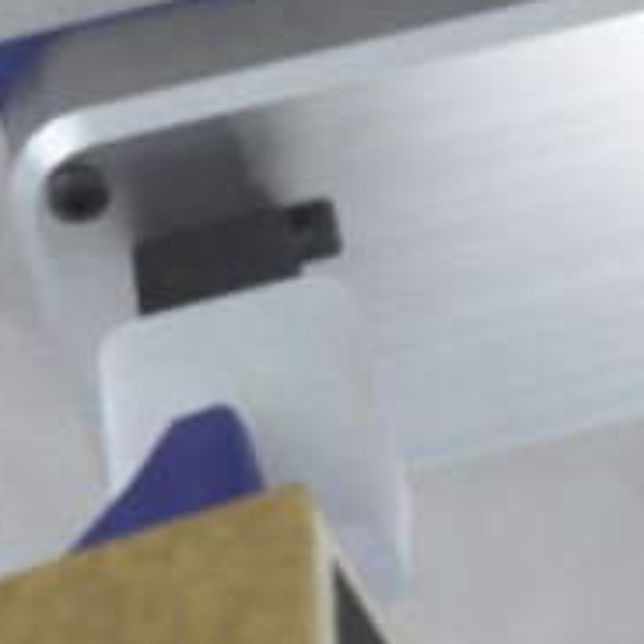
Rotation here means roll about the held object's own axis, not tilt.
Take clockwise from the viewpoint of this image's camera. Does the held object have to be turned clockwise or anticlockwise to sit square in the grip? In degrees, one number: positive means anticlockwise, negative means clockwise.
12

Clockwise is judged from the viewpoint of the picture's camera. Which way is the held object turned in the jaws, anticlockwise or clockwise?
clockwise

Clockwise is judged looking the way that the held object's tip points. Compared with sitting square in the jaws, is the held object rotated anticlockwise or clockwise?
clockwise

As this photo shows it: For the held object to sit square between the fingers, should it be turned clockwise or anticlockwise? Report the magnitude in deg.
anticlockwise, 12°
